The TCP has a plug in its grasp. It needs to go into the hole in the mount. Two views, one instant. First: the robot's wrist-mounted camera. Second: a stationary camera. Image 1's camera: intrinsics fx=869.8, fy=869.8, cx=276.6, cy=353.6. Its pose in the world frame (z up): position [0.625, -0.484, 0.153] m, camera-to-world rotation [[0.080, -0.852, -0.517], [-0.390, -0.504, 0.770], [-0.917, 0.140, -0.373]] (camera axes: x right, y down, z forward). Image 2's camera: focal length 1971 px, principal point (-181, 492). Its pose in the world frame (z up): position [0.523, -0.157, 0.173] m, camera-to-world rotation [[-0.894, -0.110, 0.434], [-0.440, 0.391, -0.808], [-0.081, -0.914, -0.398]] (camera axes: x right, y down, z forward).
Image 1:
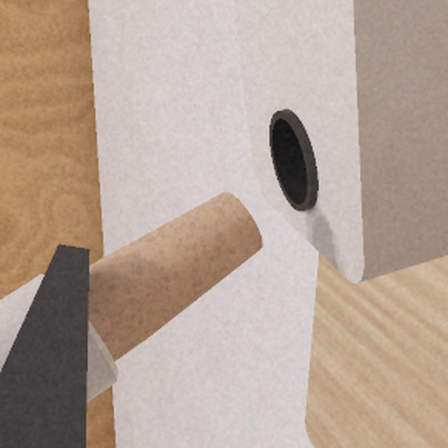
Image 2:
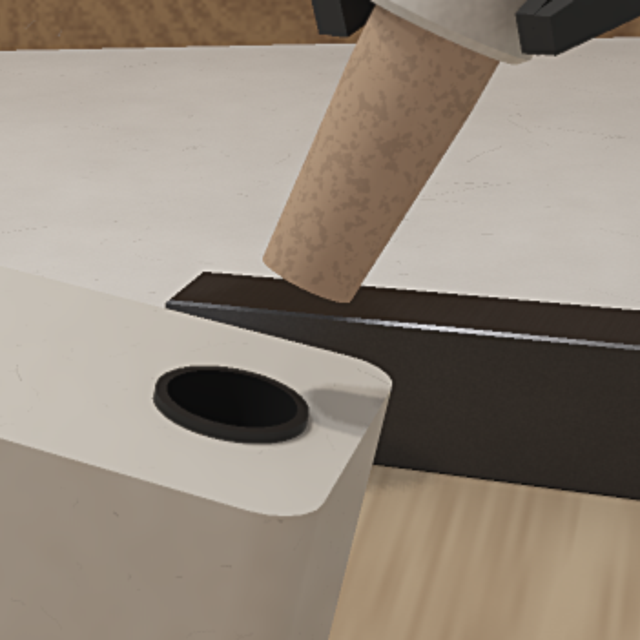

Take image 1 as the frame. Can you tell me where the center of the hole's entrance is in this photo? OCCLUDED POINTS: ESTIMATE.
(289, 162)

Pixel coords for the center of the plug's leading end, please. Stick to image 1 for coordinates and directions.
(242, 220)

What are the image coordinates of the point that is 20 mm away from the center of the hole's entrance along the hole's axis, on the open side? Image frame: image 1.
(175, 192)

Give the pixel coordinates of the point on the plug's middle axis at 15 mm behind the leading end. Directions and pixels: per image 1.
(164, 272)

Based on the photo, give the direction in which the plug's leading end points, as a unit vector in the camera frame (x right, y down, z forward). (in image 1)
[0.78, -0.57, 0.26]

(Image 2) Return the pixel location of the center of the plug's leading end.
(306, 279)

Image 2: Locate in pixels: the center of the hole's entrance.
(231, 398)

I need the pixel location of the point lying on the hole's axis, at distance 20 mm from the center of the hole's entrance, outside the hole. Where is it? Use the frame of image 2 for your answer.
(267, 227)

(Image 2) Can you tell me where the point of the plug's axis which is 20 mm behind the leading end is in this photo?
(395, 112)

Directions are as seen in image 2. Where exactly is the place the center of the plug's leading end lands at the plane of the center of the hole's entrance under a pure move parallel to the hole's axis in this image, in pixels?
(284, 379)

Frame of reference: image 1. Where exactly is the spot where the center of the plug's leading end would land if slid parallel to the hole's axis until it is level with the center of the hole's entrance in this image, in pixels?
(312, 201)

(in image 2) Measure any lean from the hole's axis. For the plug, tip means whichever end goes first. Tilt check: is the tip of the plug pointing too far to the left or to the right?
left

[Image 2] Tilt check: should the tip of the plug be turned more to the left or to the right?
right

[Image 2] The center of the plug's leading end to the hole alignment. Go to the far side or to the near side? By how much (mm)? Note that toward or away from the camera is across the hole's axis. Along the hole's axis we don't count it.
7.8 mm to the near side

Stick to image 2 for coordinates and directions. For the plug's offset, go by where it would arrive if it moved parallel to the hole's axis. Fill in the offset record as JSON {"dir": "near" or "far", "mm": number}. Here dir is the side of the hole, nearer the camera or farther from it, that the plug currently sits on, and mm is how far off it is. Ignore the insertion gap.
{"dir": "far", "mm": 7.8}

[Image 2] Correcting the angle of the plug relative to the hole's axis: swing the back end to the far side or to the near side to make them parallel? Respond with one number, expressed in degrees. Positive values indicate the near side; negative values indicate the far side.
8
